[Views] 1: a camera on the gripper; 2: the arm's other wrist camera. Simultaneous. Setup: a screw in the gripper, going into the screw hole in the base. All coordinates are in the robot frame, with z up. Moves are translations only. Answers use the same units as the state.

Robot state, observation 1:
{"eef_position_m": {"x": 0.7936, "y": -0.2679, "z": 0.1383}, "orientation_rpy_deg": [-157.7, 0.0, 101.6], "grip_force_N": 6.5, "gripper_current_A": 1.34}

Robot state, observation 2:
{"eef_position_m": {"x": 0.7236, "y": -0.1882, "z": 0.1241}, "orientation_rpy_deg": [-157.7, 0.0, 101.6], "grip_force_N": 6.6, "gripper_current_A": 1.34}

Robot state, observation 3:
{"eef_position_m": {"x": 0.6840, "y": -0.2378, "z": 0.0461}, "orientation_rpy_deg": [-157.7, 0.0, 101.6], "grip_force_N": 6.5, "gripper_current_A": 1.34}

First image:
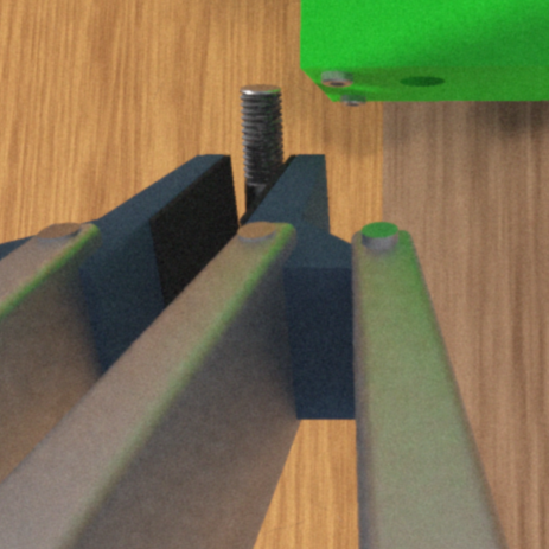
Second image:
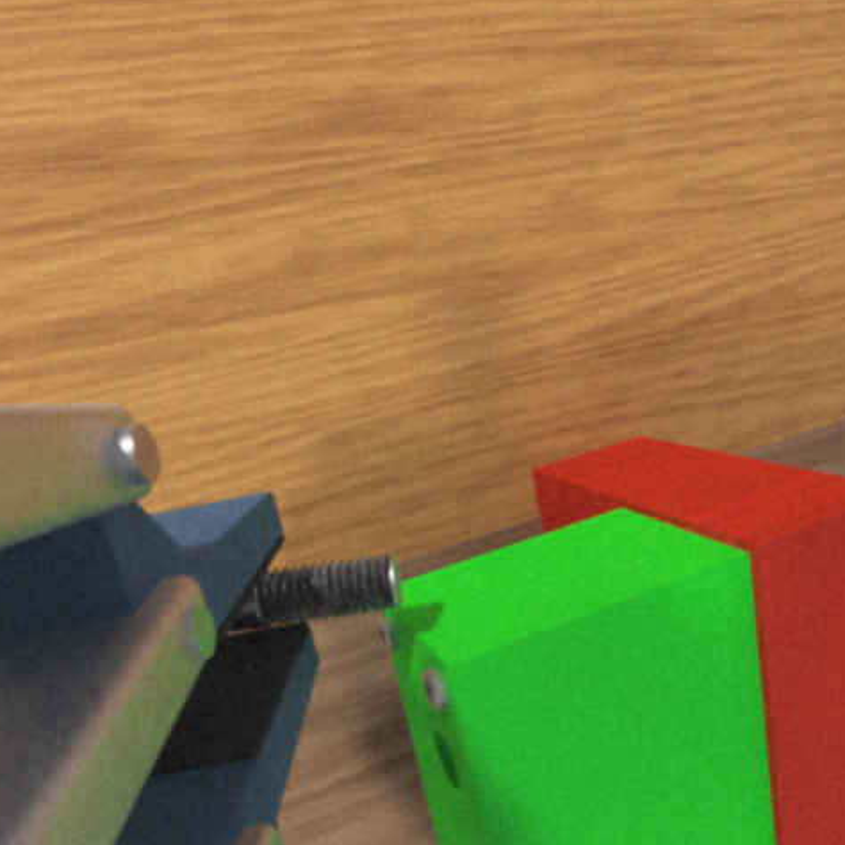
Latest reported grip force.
6.5 N

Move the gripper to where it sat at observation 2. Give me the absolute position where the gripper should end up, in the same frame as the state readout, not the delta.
{"x": 0.7236, "y": -0.1882, "z": 0.1241}
